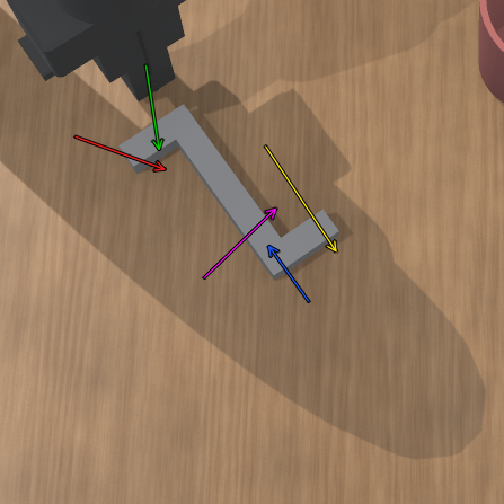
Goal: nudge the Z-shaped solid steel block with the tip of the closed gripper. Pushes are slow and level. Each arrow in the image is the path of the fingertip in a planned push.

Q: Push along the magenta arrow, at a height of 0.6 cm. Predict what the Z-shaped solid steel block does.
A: It slides, and turns counterclockwise by about 30° (seen from above).
